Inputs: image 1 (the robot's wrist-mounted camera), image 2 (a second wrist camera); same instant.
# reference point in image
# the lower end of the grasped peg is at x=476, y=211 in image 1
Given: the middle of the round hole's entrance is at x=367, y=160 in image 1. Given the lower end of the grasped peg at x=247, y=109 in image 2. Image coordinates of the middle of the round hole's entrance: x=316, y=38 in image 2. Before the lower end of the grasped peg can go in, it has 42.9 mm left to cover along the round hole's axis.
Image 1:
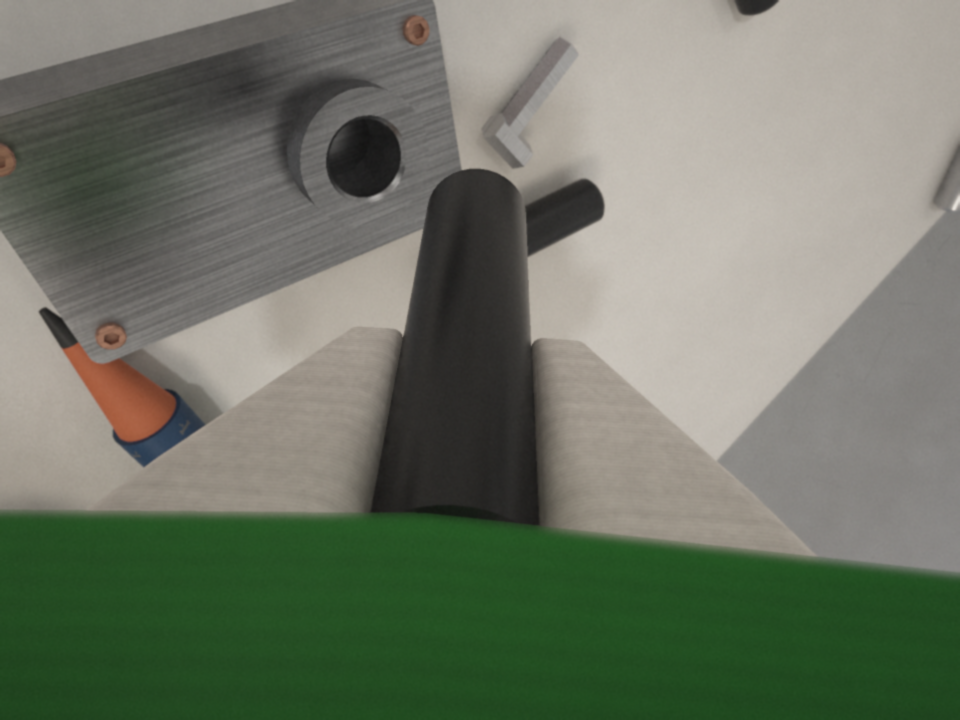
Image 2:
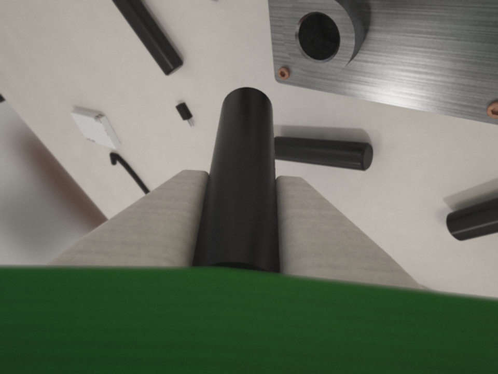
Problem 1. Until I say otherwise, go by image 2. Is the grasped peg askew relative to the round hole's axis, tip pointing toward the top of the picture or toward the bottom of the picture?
up

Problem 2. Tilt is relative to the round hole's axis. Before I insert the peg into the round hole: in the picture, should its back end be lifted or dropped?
Lifted

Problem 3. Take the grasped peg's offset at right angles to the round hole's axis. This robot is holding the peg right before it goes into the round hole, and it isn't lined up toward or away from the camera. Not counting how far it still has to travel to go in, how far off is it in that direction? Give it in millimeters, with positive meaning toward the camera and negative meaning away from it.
-2.9 mm

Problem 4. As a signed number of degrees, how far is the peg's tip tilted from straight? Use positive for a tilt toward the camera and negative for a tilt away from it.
-29°

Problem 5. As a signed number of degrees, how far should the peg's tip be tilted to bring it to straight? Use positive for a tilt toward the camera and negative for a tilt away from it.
+29°

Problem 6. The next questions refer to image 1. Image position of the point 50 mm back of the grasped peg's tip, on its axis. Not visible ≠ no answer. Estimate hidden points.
x=458, y=474

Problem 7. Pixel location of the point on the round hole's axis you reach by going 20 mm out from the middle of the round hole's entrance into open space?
x=413, y=191

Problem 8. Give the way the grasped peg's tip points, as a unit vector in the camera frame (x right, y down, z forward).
[0.03, -0.67, 0.74]

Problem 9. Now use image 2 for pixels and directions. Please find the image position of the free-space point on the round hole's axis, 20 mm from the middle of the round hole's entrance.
x=287, y=62

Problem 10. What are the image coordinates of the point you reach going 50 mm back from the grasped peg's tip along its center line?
x=237, y=246

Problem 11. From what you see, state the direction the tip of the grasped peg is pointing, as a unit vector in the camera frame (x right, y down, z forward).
[0.03, -0.67, 0.74]

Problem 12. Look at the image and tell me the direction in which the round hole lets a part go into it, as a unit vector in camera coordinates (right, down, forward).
[0.58, -0.61, 0.53]

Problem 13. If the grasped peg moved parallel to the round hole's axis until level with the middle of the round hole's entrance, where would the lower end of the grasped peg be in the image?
x=316, y=51

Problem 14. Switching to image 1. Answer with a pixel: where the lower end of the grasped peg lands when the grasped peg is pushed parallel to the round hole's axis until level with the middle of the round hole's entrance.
x=362, y=138
